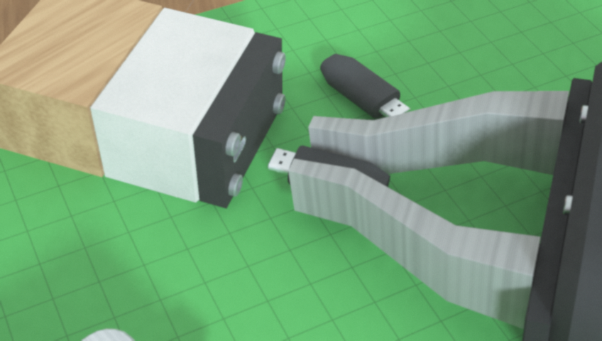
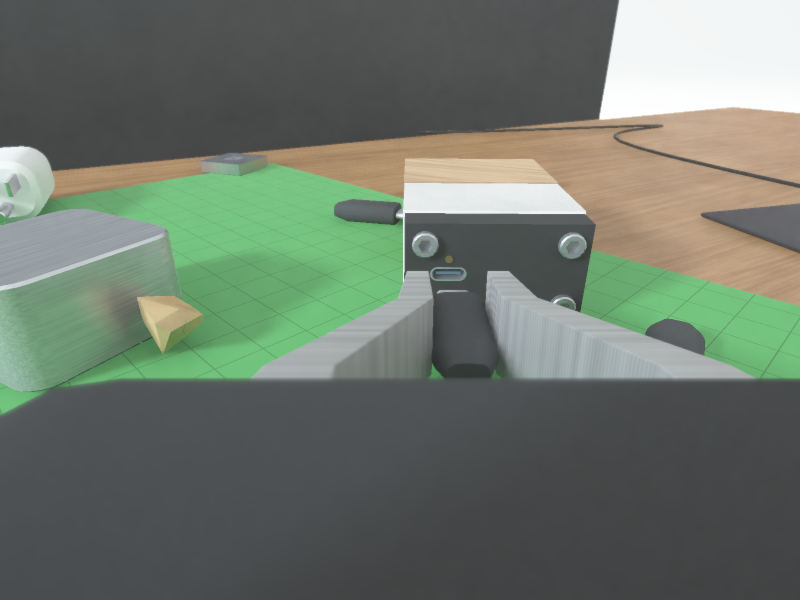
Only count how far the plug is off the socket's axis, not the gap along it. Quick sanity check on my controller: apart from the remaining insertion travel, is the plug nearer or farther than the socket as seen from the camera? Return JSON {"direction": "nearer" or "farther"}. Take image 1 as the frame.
{"direction": "farther"}
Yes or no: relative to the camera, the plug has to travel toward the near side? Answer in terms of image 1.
Yes
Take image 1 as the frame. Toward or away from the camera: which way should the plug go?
Toward the camera
